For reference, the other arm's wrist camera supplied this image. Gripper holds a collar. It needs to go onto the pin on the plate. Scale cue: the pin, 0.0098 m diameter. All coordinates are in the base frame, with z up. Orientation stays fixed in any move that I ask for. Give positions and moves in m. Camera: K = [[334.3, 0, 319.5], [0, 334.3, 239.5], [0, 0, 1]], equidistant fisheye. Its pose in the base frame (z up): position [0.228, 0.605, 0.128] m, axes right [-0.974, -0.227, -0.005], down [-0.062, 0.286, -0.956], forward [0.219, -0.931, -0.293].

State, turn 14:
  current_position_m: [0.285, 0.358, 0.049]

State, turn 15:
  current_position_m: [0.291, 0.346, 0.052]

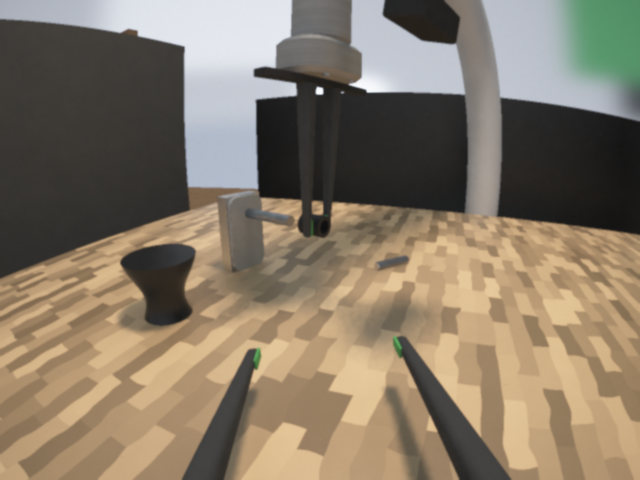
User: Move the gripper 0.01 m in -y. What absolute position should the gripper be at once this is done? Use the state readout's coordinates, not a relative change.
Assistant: [0.291, 0.336, 0.052]

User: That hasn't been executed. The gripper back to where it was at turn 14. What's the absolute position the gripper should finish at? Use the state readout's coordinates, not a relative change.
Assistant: [0.285, 0.358, 0.049]
